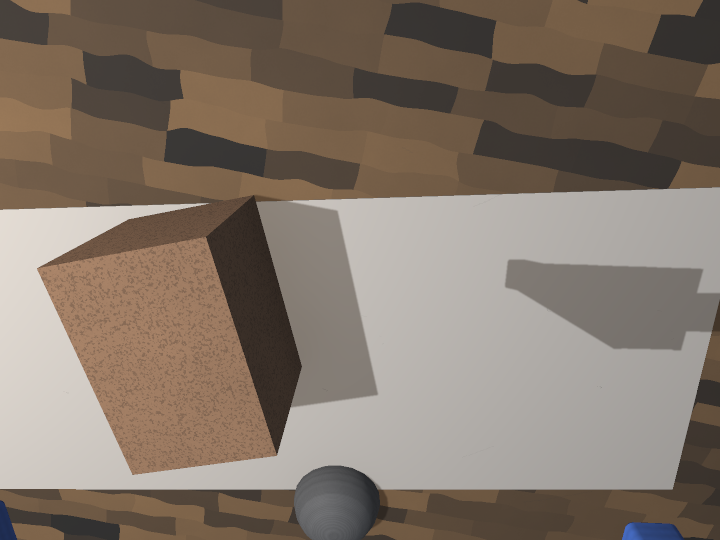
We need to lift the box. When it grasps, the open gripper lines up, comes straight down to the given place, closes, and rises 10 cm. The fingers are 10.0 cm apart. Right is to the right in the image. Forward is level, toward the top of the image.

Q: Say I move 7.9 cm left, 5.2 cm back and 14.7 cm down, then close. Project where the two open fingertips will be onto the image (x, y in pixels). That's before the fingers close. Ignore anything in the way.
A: [95, 346] and [295, 351]

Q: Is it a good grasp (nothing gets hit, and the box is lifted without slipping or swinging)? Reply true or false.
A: true

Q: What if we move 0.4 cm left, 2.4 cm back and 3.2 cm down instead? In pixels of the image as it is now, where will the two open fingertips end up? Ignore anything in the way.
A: [114, 486] and [519, 499]
